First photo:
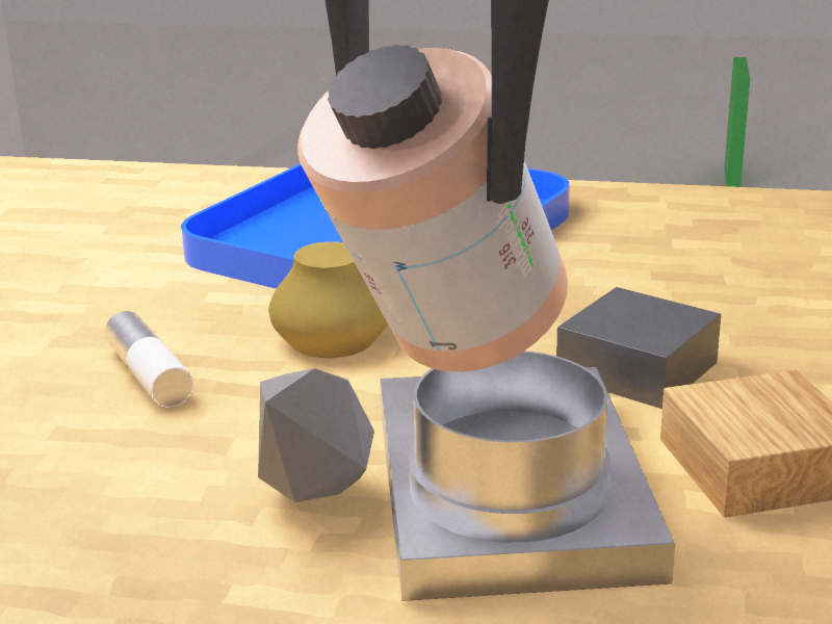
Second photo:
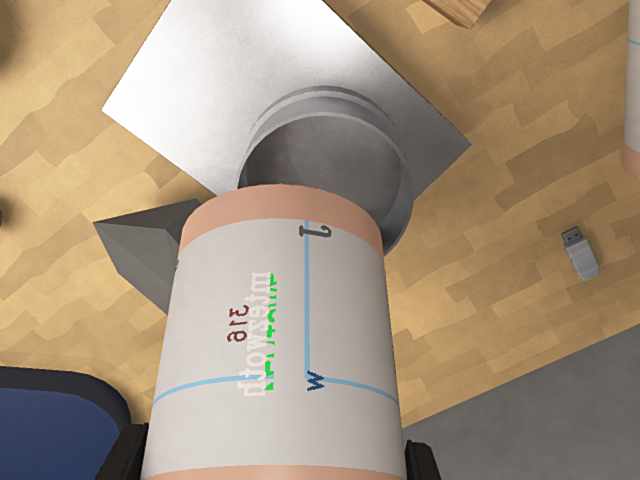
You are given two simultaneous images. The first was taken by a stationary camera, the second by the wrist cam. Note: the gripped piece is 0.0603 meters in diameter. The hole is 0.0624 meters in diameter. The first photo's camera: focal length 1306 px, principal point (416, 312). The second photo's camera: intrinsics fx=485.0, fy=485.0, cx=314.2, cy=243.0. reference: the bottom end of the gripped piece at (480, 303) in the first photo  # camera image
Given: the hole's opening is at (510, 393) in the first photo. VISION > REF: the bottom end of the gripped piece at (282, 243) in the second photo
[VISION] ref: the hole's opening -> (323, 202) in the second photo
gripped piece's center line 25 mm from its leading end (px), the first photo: (457, 252)
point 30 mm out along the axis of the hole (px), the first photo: (511, 311)
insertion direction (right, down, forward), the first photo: [0.02, 0.91, 0.42]
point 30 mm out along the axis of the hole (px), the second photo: (323, 241)
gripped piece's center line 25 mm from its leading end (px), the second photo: (280, 317)
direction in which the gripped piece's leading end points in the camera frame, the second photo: [-0.01, -0.83, 0.55]
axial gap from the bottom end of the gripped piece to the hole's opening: 29.4 mm
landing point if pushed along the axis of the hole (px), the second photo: (289, 205)
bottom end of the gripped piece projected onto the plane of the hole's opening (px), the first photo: (480, 382)

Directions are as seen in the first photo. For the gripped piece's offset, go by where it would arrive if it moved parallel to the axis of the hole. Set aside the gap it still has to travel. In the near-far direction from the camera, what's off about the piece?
It's too far from the camera.

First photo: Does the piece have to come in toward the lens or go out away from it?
in

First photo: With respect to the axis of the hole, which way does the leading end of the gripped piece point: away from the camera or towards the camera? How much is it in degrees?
23° away

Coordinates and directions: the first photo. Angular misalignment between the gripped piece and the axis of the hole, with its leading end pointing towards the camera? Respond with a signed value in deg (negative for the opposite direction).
-23

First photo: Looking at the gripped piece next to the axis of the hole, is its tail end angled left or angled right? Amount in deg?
17° left

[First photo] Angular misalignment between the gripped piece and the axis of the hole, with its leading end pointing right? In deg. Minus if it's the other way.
17

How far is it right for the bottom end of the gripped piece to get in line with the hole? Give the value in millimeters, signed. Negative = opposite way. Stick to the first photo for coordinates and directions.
10.0

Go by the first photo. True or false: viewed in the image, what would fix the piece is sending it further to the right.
True
